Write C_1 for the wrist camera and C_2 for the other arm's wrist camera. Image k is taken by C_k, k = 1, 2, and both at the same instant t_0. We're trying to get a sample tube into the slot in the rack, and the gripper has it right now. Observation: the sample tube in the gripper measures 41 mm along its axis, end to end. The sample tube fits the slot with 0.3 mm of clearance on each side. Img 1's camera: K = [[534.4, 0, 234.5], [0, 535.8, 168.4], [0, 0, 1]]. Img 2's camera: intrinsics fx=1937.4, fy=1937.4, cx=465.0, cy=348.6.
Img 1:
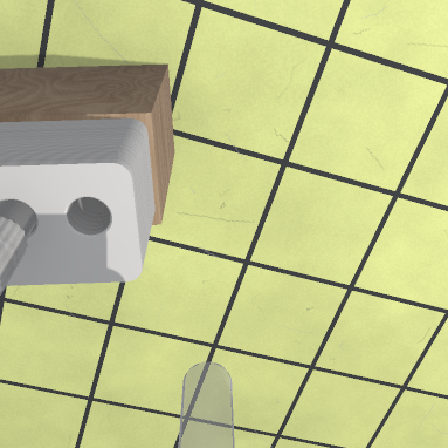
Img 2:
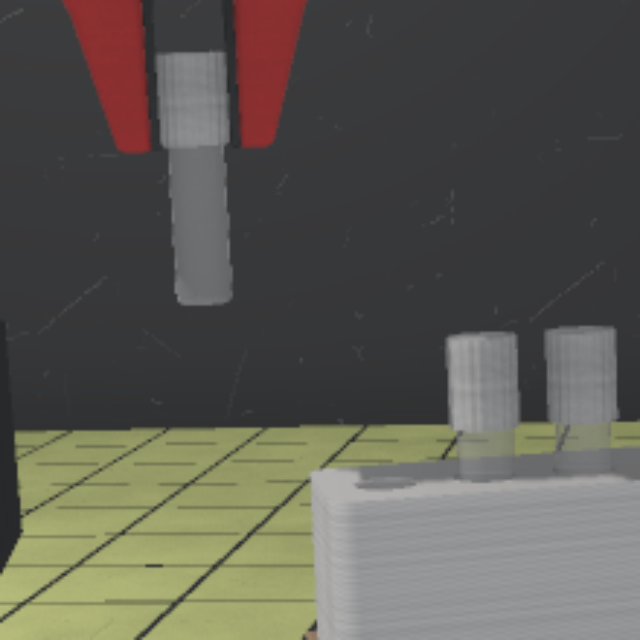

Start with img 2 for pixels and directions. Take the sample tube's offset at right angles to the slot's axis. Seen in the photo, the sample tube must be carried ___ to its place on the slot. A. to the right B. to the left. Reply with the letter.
A
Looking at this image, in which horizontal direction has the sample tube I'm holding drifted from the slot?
To the left.
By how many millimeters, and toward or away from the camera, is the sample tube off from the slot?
16.0 mm away from the camera.
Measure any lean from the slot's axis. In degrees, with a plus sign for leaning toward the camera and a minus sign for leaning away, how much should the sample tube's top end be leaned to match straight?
-4°
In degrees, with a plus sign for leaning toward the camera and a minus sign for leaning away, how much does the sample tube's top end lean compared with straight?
+4°
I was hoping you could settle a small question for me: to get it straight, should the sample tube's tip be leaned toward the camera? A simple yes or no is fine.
Yes
